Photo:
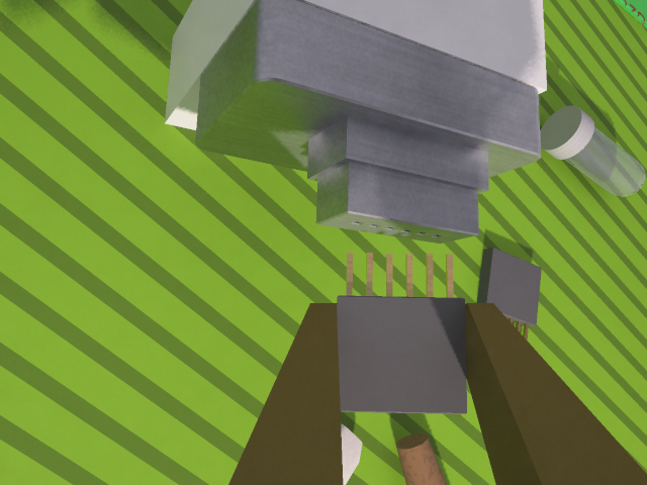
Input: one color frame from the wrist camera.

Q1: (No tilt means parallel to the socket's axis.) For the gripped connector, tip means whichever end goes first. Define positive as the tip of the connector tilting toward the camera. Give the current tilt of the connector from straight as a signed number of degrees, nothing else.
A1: 2
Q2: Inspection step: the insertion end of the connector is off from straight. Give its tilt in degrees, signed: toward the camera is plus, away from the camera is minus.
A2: 2°
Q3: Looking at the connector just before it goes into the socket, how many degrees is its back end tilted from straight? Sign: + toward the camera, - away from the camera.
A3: -2°
